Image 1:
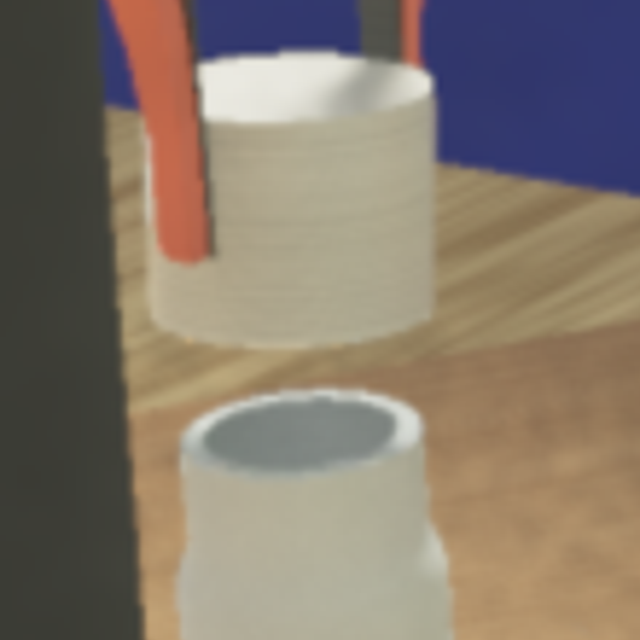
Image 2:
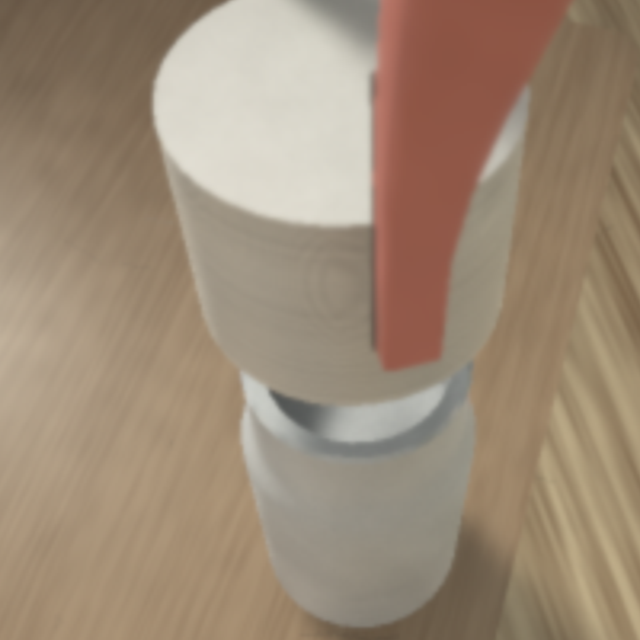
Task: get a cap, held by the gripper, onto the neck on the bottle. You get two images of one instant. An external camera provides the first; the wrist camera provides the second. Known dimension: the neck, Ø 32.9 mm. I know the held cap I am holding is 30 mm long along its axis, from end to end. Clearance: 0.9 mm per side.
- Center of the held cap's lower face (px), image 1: (292, 310)
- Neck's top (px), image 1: (299, 431)
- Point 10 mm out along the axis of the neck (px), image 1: (294, 361)
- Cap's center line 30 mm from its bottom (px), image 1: (286, 90)
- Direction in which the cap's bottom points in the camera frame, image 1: [0.05, 0.94, 0.35]
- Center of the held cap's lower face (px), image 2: (353, 282)
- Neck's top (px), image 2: (357, 357)
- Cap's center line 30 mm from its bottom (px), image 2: (342, 89)
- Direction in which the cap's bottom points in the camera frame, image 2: [-0.01, 0.55, 0.84]
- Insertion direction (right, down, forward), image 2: [-0.03, 0.48, 0.88]
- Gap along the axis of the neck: 17 mm
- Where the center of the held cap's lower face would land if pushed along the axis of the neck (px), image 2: (355, 353)
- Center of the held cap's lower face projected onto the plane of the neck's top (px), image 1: (302, 430)
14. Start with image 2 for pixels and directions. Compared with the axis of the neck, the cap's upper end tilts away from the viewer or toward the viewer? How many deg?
Away, 5 deg
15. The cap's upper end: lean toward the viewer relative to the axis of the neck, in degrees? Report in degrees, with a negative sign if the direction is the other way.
-5
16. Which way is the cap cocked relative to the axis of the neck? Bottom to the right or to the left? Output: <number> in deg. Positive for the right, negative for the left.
+1
